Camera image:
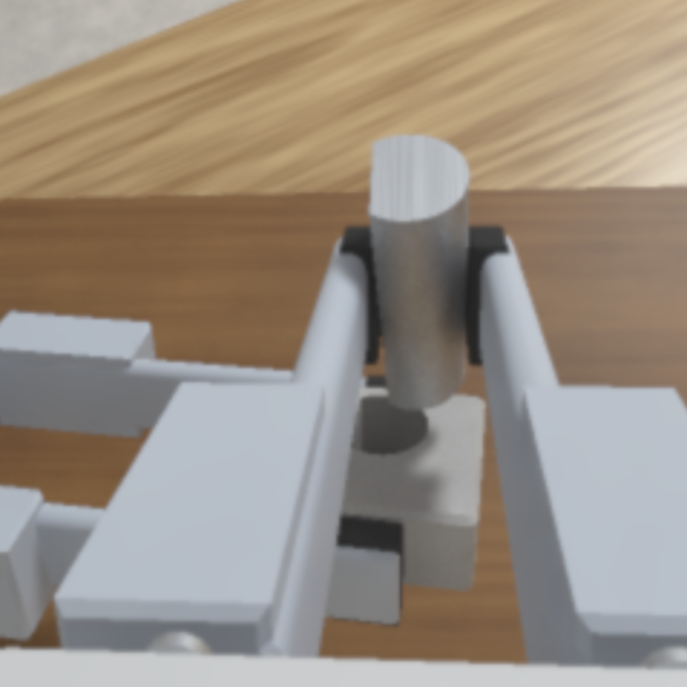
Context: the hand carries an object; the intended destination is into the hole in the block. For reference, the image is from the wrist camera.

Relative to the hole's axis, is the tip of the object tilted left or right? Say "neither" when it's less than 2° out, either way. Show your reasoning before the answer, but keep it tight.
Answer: Tip at (416, 369)
50 mm back along its center line: (408, 206)
If it were straight, that would be at (422, 153)
The difference has a component of 14.8 px left
At about 5.51 px/mm, that's 14.8 / 5.51 = 2.7 mm
Its tail end leans asin(2.7 / 50) = 3° that way, so its tip points right
Answer: right
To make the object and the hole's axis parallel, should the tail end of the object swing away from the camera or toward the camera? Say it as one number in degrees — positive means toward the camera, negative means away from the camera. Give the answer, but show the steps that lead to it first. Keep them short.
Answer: If it were straight, the object would be seen about 54° from end-on
It's seen about 34° from end-on
Its tail end leans 54 - 34 = 20° toward the camera, so its tip points away from the camera
Answer: -20
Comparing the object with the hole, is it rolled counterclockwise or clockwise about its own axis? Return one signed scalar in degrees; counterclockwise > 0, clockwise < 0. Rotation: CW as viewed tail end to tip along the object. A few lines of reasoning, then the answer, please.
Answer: Across its tip, its midline runs from (378, 369) to (454, 368)
Matched to the hole, that would run from (379, 366) to (454, 371)
So it's rolled about 6° counterclockwise
Answer: 6
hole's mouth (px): (381, 423)
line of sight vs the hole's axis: 51°
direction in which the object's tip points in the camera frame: [0.08, 0.63, 0.78]
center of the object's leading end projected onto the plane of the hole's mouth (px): (415, 420)
